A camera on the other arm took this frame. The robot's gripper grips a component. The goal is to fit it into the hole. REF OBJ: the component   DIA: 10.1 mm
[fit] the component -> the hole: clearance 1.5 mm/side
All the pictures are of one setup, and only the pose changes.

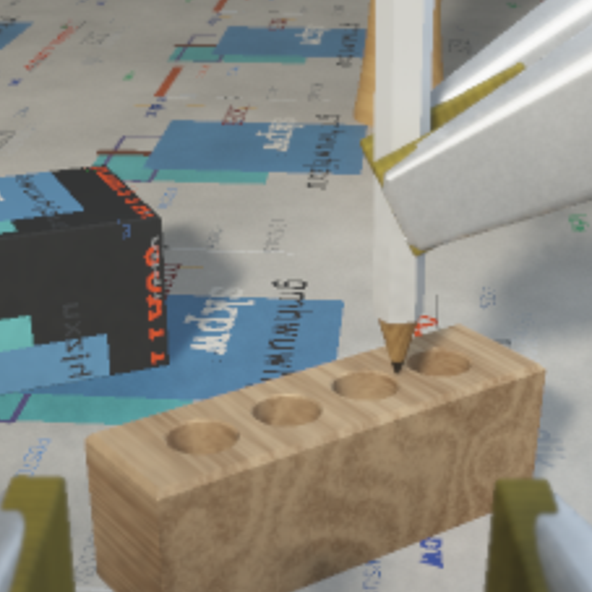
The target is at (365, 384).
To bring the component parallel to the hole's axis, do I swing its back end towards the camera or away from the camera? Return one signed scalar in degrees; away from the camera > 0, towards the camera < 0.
1

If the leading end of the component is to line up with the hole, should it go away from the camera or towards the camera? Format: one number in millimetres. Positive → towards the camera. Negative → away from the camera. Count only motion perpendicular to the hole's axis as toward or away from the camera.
5
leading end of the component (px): (397, 373)
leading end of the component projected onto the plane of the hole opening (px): (397, 374)
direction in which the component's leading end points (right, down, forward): [0.03, 0.83, 0.56]
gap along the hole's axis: 0 mm

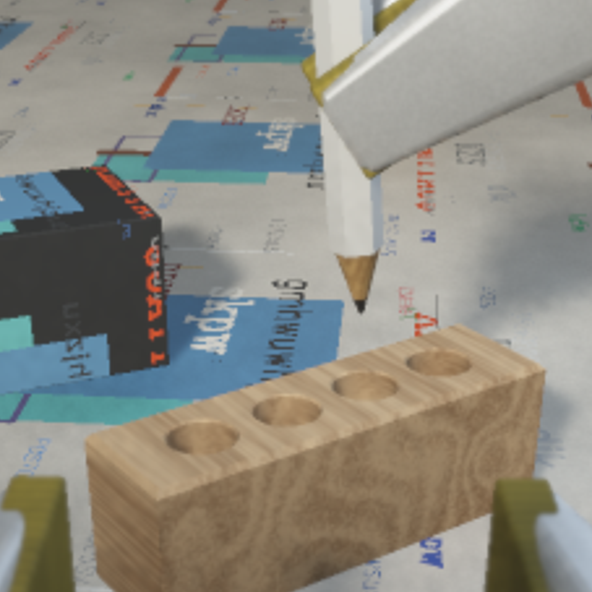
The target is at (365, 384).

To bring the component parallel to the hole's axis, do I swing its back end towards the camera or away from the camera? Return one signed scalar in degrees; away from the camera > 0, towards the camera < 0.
1

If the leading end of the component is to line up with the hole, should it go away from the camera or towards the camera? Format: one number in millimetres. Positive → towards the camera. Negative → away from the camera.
-4
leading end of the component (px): (361, 312)
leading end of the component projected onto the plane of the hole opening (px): (358, 392)
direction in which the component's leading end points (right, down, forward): [0.09, 0.83, 0.55]
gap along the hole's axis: 17 mm

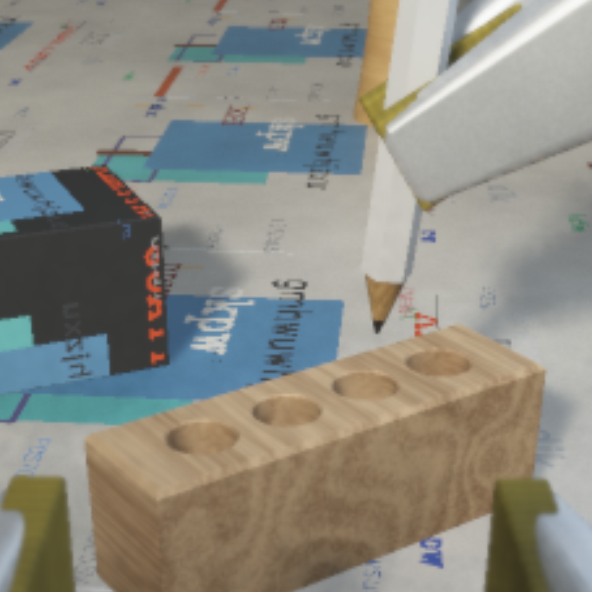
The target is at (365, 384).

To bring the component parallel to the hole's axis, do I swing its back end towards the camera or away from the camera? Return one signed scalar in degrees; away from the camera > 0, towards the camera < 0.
3

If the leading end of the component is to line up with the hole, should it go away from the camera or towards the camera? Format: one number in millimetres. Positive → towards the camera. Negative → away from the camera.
7
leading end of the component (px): (377, 332)
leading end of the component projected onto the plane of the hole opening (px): (375, 370)
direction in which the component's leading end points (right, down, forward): [-0.10, 0.80, 0.59]
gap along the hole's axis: 8 mm
